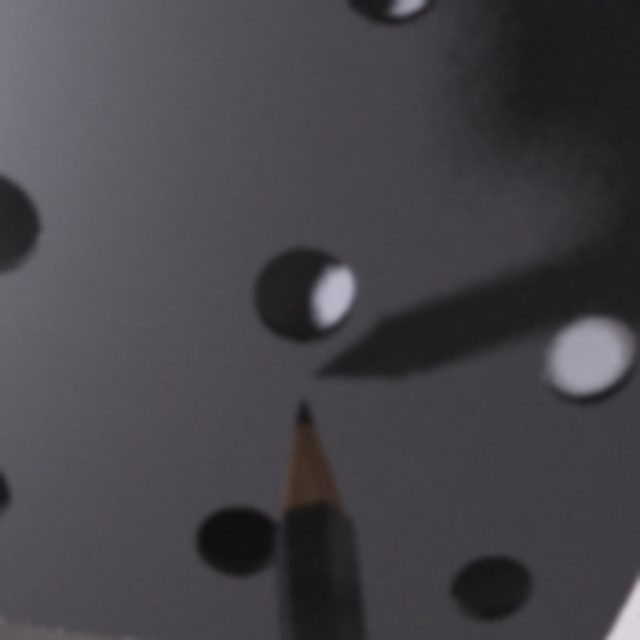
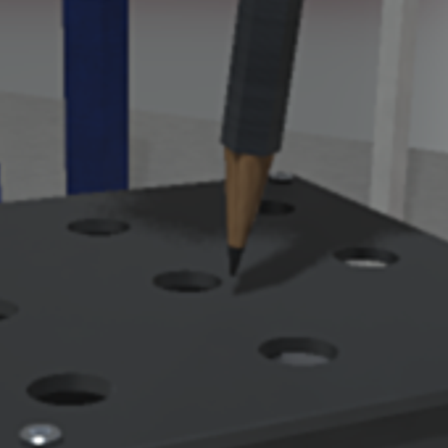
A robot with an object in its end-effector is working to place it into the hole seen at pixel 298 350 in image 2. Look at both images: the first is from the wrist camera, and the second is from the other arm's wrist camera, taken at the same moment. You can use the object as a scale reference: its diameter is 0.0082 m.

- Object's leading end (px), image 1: (303, 402)
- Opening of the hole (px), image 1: (239, 542)
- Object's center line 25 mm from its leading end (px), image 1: (318, 581)
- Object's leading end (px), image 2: (232, 274)
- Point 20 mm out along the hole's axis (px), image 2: (306, 195)
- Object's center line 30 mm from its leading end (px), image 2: (262, 59)
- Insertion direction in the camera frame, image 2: [-0.04, 0.92, 0.39]
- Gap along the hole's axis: 3 mm
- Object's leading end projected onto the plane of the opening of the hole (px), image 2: (231, 298)
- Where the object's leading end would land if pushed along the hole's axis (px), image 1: (302, 384)
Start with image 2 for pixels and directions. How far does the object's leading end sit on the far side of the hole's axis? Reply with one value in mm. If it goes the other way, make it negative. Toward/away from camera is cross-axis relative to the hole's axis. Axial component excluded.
20
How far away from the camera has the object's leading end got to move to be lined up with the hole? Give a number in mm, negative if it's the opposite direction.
-20
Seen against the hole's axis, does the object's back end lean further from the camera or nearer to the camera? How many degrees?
Nearer, 4.4 degrees
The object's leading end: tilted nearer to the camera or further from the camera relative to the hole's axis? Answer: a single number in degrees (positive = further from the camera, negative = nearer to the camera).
4.4
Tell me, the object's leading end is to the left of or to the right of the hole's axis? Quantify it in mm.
Left, 9 mm
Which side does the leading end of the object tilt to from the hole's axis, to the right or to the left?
Left
